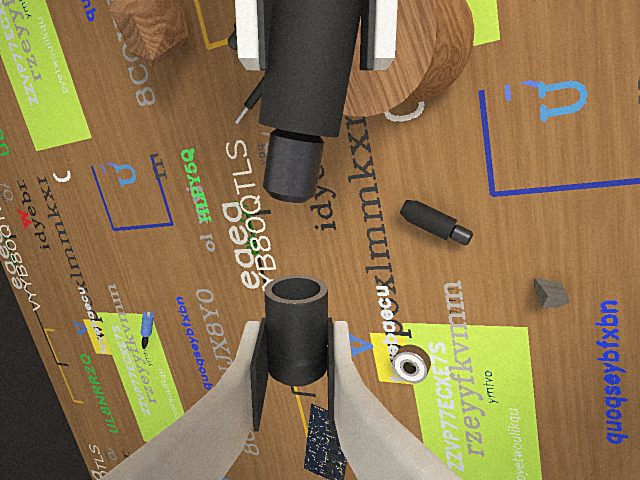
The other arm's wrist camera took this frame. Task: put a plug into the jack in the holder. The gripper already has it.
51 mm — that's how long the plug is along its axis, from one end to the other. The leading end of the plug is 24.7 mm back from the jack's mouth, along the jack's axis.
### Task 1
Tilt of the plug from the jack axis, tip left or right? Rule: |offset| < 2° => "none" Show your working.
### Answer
Tip at [287, 197]
30 mm back along its center line: [312, 43]
If it were straight, that would be at [284, 39]
The difference has a component of 28.4 px right
At about 5.39 px/mm, that's 28.4 / 5.39 = 5.3 mm
Its tail end leans asin(5.3 / 30) = 10° that way, so its tip points left
Answer: Left
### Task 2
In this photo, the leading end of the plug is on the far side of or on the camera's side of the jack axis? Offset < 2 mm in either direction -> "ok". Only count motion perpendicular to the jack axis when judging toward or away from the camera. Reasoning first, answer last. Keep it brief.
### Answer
Tip at [287, 197], jack at [296, 288]
Gap along the axis ≈ 24.7 mm
Pushed straight in, it lands at [290, 303]
Its miss has a component of 15.1 px towards the camera
Scale that way ≈ 2.01 px/mm
Offset = 15.1 / 2.01 = 7.5 mm
Answer: Camera's side
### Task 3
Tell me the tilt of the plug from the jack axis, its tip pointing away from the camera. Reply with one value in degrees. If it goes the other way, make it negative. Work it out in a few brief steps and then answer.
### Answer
If it were straight, the plug would be seen about 74° from end-on
It's seen about 77° from end-on
Its tail end leans 77 - 74 = 3° away from the camera, so its tip points towards the camera
Answer: -3
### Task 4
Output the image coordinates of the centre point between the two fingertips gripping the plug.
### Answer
[316, 70]
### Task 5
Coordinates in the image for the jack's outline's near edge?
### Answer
[296, 300]
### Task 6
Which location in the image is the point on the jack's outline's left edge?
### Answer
[271, 289]
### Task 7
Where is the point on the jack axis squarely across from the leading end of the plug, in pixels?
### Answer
[294, 188]
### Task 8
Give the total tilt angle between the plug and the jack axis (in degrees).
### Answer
11°
